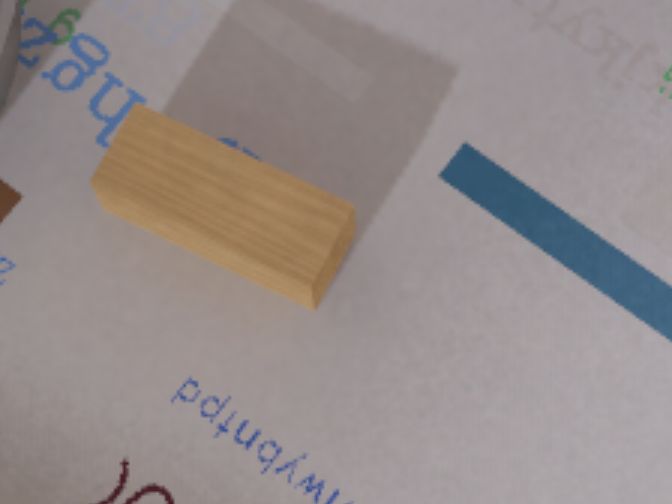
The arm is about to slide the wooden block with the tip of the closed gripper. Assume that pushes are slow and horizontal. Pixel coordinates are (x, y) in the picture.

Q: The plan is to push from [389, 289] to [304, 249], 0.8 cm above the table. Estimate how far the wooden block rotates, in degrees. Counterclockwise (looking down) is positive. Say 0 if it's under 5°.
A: 0

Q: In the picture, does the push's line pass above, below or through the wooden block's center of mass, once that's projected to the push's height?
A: Through it
